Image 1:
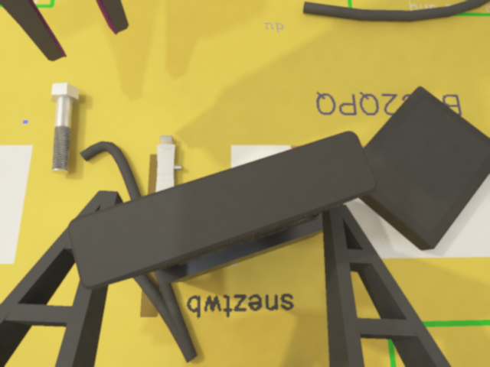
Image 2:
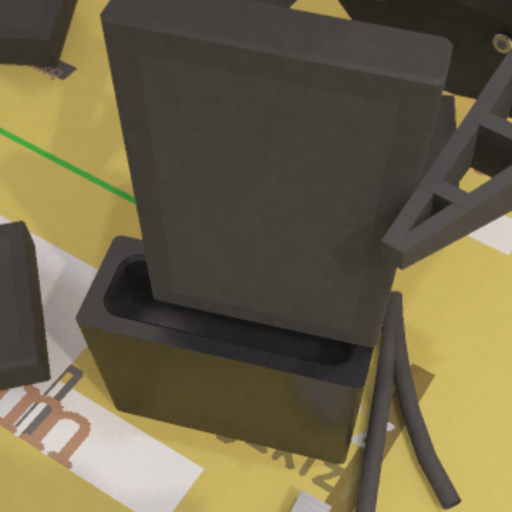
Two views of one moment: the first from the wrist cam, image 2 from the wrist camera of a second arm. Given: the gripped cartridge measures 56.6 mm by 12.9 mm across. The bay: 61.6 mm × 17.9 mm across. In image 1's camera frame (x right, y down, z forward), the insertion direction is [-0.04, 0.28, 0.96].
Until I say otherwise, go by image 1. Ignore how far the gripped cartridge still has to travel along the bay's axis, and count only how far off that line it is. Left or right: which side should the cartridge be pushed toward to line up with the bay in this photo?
right

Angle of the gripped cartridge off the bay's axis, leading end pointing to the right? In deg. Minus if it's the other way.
-1.1

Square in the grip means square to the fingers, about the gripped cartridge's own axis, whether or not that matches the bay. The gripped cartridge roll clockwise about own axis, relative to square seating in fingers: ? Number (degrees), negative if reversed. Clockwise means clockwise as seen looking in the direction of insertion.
-21.9

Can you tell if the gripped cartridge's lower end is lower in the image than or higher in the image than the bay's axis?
Lower

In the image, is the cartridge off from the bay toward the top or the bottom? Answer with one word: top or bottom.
bottom

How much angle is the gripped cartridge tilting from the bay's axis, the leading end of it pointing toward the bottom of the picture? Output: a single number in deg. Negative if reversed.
-4.1

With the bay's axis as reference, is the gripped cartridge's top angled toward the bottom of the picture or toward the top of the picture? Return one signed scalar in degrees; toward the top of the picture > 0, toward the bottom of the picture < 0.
-4.1
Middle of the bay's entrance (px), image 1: x=244, y=215
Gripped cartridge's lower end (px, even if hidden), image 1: x=224, y=228
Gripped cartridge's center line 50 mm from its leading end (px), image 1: x=227, y=215
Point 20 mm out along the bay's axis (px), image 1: x=246, y=205
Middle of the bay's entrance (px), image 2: x=232, y=307
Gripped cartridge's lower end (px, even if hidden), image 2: x=268, y=305
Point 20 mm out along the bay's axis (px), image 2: x=228, y=255
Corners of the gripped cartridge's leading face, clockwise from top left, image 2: x=169, y=265, x=381, y=311, x=373, y=347, x=154, y=299
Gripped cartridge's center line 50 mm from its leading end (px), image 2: x=274, y=131
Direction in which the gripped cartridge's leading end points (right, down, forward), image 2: [-0.06, 0.51, 0.86]
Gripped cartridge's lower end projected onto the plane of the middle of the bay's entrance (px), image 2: x=268, y=307
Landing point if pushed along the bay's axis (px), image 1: x=224, y=229

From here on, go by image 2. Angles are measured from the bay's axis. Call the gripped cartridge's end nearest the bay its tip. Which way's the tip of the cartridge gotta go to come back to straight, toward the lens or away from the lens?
Away

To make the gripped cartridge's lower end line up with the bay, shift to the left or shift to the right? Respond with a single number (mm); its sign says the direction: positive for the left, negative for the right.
9

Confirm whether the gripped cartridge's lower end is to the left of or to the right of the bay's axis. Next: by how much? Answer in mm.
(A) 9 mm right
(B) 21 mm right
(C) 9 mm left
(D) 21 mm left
A
